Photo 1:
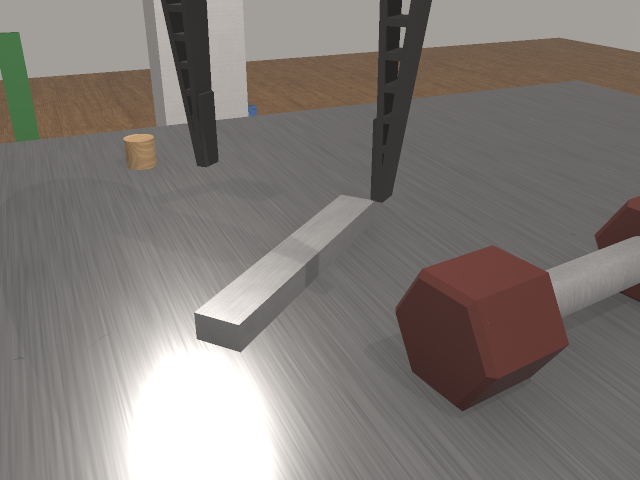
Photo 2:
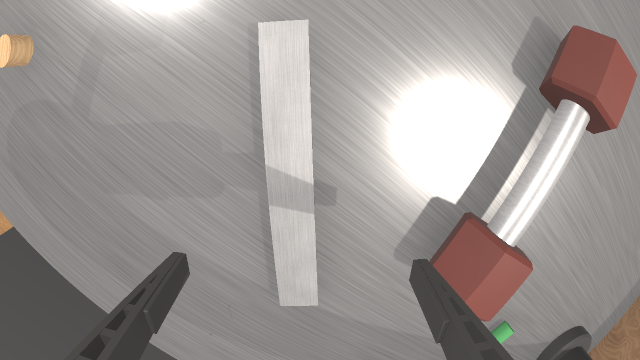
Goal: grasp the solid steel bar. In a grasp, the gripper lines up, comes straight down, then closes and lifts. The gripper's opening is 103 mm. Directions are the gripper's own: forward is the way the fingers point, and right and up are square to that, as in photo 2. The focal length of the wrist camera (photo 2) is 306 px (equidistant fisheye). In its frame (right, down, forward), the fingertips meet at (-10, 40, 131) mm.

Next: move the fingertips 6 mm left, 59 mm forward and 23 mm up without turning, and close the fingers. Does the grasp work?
Yes

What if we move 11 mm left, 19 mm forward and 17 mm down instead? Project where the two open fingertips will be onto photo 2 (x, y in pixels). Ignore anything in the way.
(188, 269) and (376, 276)
